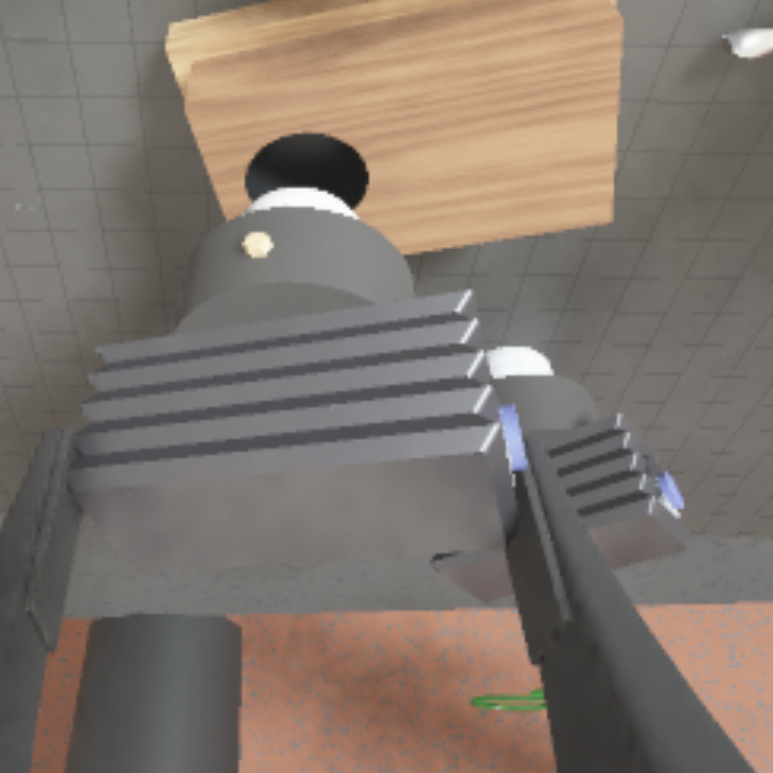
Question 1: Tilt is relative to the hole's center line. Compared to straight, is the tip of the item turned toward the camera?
No
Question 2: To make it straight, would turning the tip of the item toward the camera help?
Yes
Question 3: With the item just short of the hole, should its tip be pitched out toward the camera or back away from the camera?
Out toward the camera
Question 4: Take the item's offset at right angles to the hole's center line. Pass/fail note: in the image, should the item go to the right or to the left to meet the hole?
To the right
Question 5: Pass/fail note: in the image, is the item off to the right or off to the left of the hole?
Off to the left
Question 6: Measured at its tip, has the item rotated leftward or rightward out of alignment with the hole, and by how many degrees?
Rightward, 3°
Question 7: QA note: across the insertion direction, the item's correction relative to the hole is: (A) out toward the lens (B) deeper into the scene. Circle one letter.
A
